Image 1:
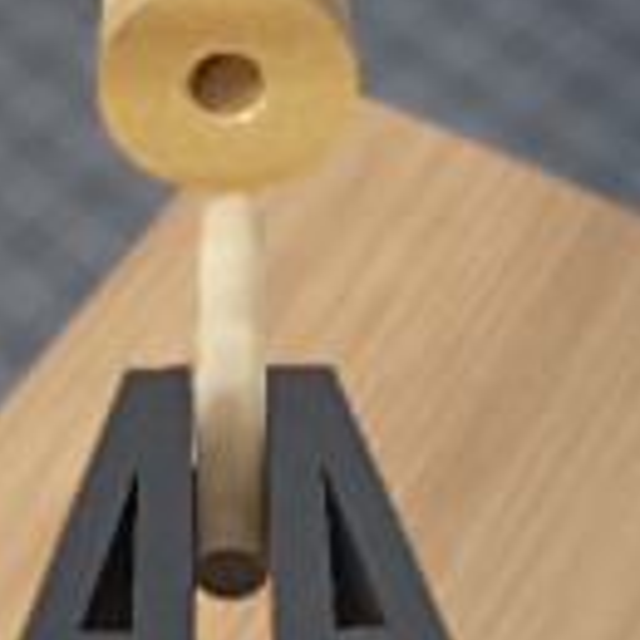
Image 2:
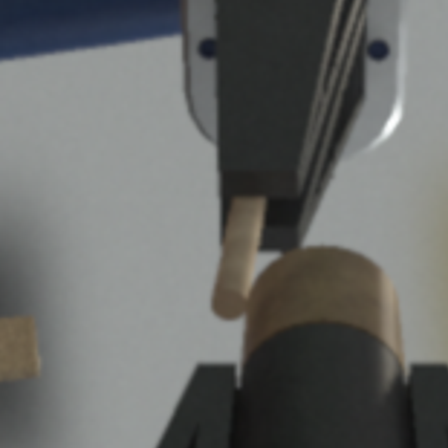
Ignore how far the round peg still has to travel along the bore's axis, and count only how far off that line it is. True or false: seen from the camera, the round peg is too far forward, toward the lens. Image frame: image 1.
False

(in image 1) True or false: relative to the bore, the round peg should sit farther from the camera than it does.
False

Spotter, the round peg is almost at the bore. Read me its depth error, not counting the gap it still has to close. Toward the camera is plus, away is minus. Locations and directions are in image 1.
-11 mm

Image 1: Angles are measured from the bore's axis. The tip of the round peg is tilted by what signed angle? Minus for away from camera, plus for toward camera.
-1.9°

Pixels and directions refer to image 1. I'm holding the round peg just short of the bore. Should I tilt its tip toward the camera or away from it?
Toward the camera.
